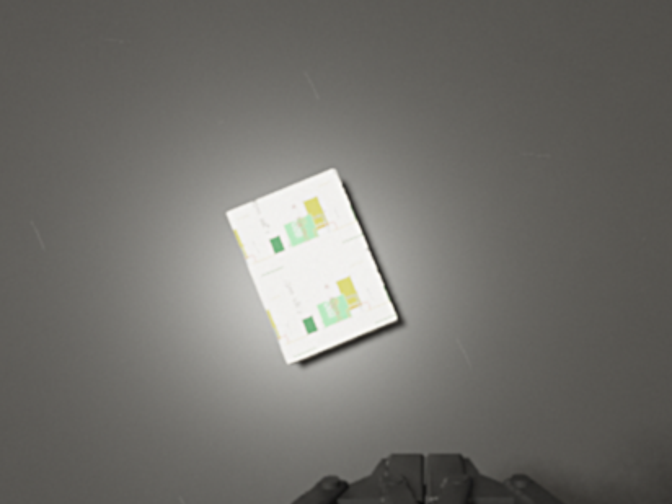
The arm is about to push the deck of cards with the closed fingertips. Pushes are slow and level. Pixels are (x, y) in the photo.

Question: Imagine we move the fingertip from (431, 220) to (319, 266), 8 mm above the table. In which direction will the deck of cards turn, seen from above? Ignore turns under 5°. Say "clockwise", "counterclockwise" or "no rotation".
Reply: no rotation
